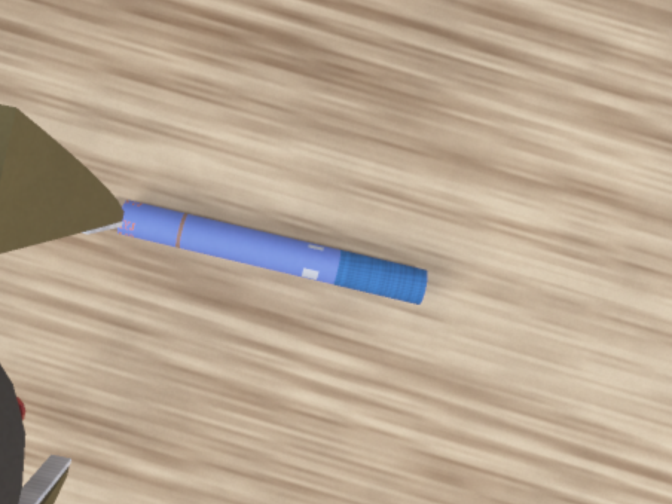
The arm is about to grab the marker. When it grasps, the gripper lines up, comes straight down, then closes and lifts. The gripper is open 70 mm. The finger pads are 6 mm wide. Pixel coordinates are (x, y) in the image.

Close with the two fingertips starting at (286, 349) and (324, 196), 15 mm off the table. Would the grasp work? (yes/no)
no
